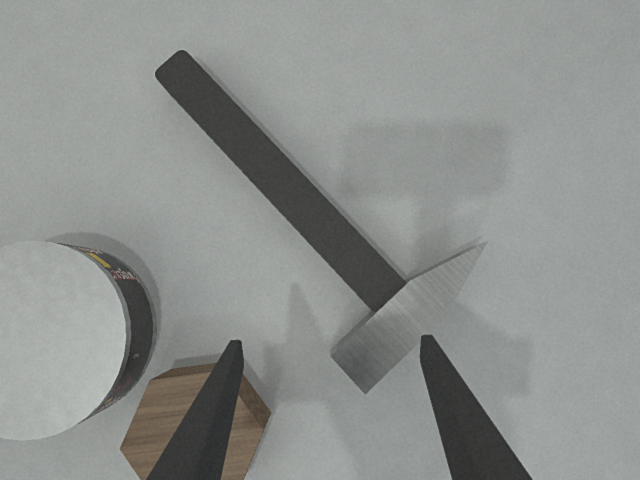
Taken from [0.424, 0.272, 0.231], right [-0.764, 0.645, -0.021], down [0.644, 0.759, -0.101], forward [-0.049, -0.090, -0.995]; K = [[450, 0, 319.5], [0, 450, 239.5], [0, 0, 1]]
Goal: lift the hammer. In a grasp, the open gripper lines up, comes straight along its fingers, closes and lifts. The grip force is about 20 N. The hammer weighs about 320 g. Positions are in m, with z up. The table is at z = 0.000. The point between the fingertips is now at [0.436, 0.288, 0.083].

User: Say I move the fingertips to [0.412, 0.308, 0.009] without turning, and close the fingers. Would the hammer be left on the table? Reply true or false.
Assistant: true

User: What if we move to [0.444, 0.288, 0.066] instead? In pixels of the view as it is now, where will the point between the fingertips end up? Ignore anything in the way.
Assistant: [315, 355]

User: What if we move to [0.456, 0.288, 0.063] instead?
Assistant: [291, 377]

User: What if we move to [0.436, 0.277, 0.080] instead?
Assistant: [311, 321]

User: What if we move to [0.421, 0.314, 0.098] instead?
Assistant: [432, 393]

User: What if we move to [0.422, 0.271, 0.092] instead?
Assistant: [331, 280]

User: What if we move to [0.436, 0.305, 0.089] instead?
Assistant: [368, 396]

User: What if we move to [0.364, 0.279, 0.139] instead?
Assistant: [571, 125]
